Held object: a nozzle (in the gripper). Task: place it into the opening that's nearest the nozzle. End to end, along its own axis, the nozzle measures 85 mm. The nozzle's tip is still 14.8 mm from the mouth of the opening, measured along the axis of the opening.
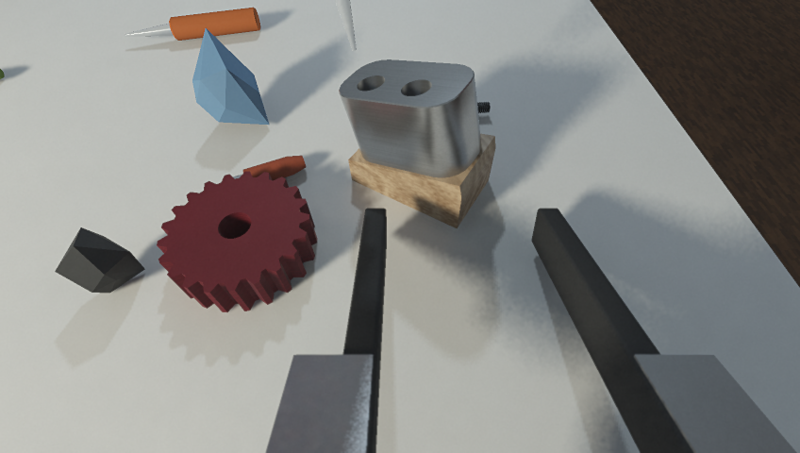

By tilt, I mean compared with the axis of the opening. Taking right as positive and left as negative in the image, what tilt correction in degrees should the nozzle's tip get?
4°
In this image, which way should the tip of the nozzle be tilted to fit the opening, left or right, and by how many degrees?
Right, 4 degrees
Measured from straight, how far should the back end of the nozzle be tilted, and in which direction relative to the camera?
5°, toward the camera
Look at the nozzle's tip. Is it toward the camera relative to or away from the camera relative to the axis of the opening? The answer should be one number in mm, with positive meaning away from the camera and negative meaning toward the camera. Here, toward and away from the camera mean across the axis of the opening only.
-2.4
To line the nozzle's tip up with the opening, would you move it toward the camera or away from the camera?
Away
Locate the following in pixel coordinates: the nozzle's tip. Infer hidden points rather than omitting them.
(354, 50)
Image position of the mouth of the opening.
(370, 83)
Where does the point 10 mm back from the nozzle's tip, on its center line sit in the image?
(347, 19)
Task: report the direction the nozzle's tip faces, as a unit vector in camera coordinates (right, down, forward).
[0.17, 0.75, 0.64]
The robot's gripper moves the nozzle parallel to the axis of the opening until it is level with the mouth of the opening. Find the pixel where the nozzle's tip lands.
(366, 87)
